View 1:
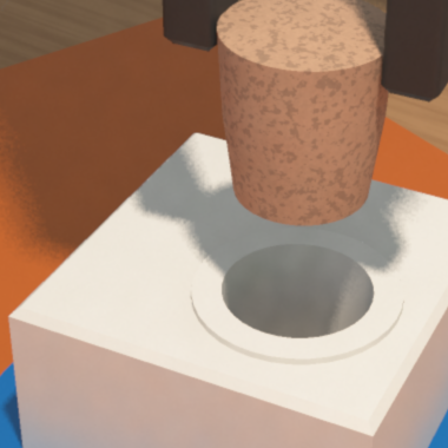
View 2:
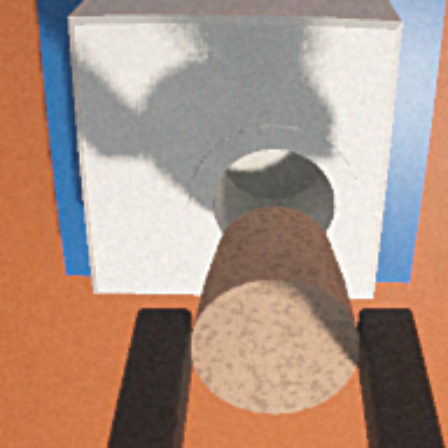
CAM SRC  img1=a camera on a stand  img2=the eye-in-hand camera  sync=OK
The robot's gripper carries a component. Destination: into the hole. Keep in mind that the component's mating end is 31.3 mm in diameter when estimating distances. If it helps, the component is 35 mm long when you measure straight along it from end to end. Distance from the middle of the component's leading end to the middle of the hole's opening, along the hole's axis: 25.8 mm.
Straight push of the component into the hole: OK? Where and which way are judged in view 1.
Yes. It's lined up and straight, so push it straight in.
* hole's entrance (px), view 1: [297, 288]
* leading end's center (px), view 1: [301, 186]
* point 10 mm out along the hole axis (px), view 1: [299, 250]
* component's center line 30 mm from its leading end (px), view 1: [306, 52]
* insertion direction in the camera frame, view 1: [-0.04, 0.84, 0.54]
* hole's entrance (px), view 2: [274, 205]
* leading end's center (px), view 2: [274, 258]
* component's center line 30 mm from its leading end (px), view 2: [275, 335]
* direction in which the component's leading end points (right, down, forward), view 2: [0.00, -0.58, 0.81]
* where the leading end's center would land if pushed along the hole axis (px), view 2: [274, 206]
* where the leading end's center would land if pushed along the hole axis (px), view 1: [297, 289]
